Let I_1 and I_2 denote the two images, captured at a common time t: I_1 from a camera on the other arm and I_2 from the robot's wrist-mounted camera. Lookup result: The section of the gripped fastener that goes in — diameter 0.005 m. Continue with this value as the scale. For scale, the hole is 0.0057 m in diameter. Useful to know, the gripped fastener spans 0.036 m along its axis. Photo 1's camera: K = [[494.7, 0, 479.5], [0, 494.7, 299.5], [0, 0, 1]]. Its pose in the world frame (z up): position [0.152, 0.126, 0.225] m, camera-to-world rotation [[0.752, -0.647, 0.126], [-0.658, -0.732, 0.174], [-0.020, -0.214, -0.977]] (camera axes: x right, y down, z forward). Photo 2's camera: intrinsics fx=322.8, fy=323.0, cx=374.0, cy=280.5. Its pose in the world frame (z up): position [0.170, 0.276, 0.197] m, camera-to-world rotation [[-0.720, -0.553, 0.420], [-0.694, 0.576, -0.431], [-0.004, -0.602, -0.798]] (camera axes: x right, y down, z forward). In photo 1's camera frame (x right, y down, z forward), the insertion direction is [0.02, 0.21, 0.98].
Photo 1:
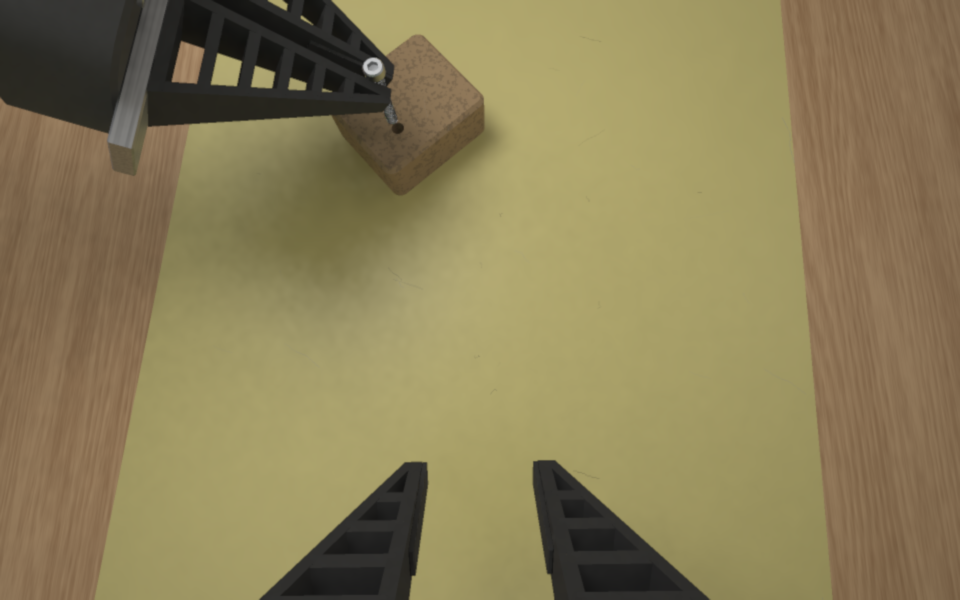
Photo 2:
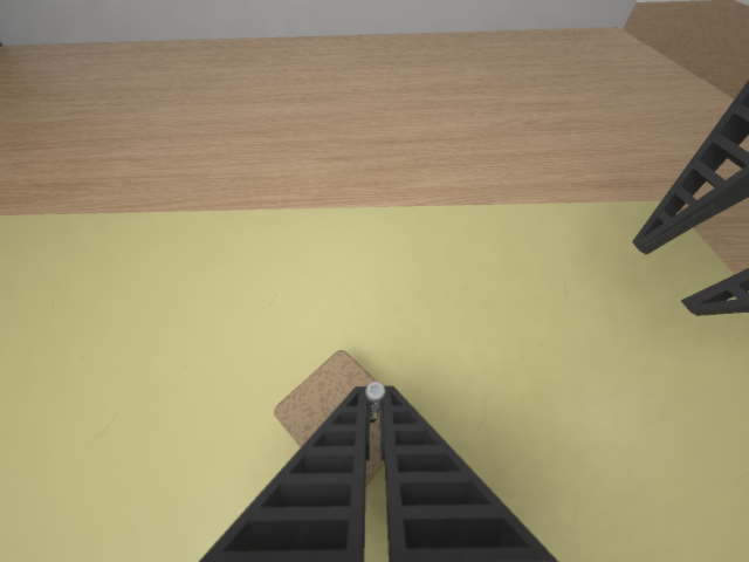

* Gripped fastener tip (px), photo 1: [392, 119]
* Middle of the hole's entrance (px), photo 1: [397, 128]
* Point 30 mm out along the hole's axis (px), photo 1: [383, 85]
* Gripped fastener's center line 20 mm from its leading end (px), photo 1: [382, 92]
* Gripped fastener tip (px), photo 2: [373, 414]
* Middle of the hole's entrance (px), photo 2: [372, 416]
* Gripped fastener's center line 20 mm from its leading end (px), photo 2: [374, 401]
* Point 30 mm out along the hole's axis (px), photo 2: [371, 398]
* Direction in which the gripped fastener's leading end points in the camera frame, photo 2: [-0.03, 0.60, 0.80]
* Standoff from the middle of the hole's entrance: 7.9 mm
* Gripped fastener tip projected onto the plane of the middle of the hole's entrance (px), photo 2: [373, 418]
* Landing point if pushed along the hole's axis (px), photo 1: [395, 129]
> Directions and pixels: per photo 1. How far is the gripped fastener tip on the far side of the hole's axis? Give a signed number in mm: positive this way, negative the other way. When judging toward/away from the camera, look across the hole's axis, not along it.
-0.3
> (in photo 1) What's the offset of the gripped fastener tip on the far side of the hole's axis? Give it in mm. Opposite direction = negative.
-0.3
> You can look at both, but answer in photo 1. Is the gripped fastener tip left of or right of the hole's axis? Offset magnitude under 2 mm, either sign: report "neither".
neither
